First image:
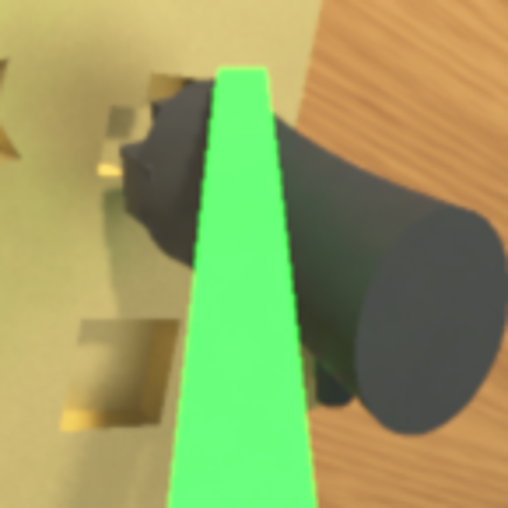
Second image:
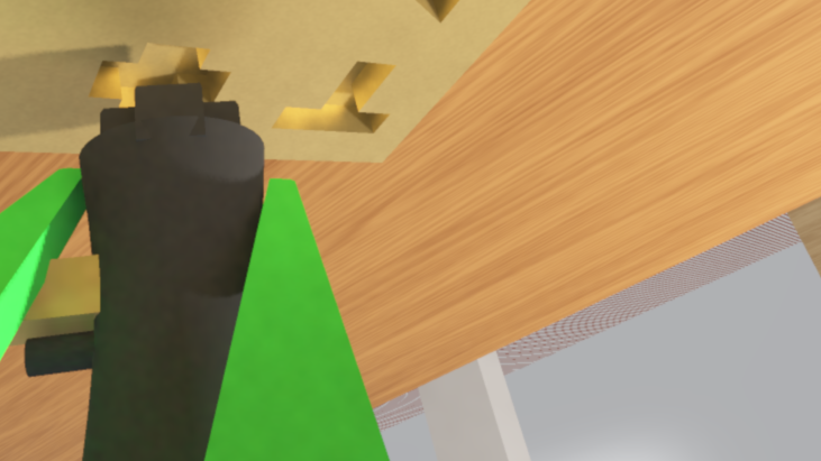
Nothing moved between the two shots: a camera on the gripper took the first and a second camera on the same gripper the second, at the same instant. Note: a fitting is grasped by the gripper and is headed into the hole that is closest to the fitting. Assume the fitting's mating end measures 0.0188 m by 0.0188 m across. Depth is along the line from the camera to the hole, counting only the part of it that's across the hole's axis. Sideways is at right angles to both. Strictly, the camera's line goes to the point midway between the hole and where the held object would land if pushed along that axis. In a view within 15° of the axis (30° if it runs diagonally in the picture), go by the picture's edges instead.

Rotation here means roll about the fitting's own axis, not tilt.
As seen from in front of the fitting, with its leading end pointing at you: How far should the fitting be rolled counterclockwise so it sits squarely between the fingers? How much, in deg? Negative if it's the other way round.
-4

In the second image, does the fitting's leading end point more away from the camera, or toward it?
away

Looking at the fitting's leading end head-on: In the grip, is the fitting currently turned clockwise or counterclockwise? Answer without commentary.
counterclockwise

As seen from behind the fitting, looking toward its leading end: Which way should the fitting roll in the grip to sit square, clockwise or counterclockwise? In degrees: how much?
counterclockwise, 4°
